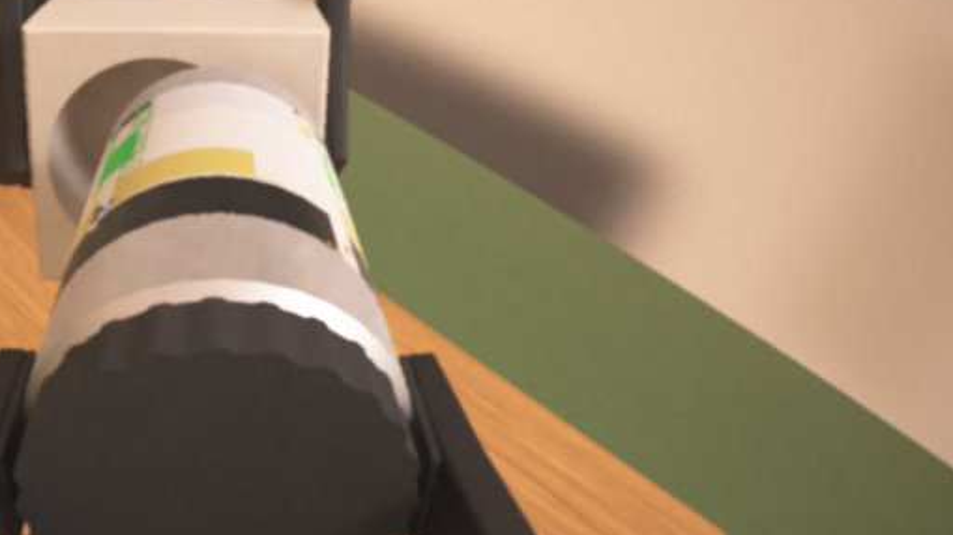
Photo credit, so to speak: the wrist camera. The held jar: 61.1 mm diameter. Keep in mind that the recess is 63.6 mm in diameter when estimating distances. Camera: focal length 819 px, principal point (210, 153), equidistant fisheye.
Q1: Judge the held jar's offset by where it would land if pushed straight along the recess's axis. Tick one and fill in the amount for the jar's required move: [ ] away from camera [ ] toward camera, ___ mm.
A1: Away from camera, 3 mm

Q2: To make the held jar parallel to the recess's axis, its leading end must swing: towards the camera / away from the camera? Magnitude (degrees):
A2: 0.0°

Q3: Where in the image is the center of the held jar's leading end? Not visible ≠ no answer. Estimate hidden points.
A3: (215, 171)

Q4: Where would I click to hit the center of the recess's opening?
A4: (156, 165)

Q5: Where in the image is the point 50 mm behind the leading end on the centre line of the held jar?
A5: (215, 258)

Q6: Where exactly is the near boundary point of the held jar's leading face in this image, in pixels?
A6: (225, 72)

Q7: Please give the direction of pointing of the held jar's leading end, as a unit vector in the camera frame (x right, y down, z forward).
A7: [0.00, -0.36, 0.93]

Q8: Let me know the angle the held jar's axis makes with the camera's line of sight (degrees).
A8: 22.5°

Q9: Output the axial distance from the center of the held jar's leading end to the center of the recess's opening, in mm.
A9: 8 mm

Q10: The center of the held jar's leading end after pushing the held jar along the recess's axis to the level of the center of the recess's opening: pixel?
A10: (215, 160)

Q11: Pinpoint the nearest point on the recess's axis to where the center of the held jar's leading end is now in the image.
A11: (154, 176)

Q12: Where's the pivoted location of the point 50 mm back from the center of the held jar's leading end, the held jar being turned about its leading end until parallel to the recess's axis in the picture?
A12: (215, 258)
